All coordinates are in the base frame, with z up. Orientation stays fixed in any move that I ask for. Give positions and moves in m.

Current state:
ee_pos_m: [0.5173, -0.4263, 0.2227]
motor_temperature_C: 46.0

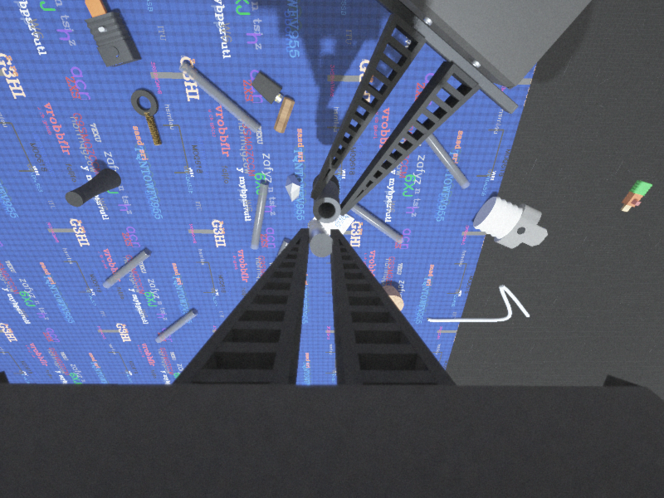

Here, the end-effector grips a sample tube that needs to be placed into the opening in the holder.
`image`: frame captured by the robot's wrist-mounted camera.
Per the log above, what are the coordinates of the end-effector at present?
[0.5173, -0.4263, 0.2227]
